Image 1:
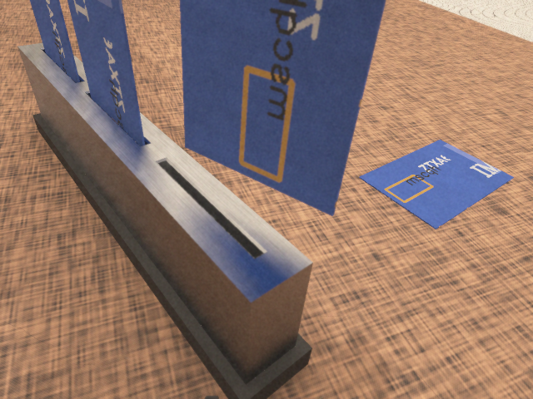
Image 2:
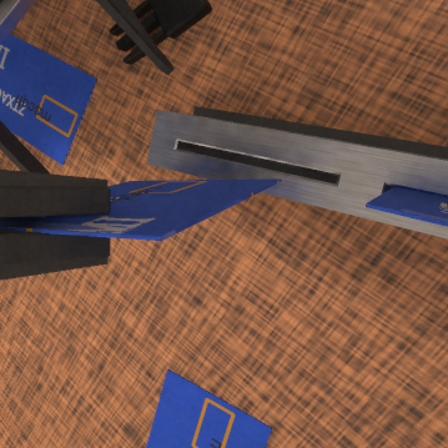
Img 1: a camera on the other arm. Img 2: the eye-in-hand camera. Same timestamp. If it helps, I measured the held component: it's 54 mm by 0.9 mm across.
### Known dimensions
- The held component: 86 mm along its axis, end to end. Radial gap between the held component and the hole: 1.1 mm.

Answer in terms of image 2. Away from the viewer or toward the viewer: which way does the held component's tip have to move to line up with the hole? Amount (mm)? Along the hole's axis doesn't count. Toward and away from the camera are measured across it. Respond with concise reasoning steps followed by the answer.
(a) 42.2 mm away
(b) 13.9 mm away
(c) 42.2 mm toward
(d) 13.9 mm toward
Image 2: tip at (199, 181), hole at (249, 160)
Image 1: tip at (251, 178), hole at (204, 200)
Let g be the gap along the axis, d the offset away from image 2's camera, and s the offset downward in image 2
s ≈ 5.8 mm
In image 2 it looks 16.5 mm out along the axis: 0.3 g + 0.95 d - 0.05 s = 16.5
In image 1 it looks 6.0 mm out along the axis: 0.77 g - 0.43 d + 0.47 s = 6.0
Solving: g = 12.0 mm, d = 13.9 mm
=> d
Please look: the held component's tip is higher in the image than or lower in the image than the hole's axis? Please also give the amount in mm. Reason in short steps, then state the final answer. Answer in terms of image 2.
Tip at (199, 181), hole at (249, 160)
Gap along the axis ≈ 11.9 mm
Pushed straight in, it lands at (212, 179)
Its miss has a component of 16.2 px toward the bottom of the picture
Scale that way ≈ 2.8 px/mm
Offset = 16.2 / 2.8 = 5.8 mm
=> 5.8 mm lower
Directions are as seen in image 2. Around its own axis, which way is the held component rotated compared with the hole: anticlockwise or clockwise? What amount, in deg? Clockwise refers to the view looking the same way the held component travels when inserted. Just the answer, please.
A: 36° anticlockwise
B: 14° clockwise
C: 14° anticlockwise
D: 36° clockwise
C
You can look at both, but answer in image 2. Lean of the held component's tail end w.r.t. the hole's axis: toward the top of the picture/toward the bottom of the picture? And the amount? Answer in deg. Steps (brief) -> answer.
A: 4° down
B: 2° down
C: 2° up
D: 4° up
Tip at (199, 181)
50 mm back along its center line: (128, 204)
If it were straight, that would be at (123, 189)
The difference has a component of 14.7 px toward the bottom of the picture
At about 3.75 px/mm, that's 14.7 / 3.75 = 3.9 mm
Its tail end leans asin(3.9 / 50) = 4° that way, so its tip points toward the top of the picture
=> A
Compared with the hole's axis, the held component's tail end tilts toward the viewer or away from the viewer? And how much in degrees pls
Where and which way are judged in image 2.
1° toward
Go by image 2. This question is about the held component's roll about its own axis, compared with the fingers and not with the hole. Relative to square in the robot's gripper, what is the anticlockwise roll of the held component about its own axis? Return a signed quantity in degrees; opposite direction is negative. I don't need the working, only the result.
0
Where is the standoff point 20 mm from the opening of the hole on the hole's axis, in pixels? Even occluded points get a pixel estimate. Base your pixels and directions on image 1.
(201, 146)
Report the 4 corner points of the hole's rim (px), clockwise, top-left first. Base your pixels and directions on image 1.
(157, 161), (165, 158), (263, 251), (255, 256)
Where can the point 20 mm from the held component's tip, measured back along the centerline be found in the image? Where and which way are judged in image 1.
(256, 114)
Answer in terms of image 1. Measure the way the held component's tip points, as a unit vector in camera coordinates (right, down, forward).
[-0.09, 0.81, 0.57]
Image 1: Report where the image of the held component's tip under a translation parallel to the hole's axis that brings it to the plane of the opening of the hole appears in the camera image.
(250, 208)
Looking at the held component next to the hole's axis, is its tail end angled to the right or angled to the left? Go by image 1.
right
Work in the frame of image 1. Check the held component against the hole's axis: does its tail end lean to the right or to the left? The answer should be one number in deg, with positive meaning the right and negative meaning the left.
2
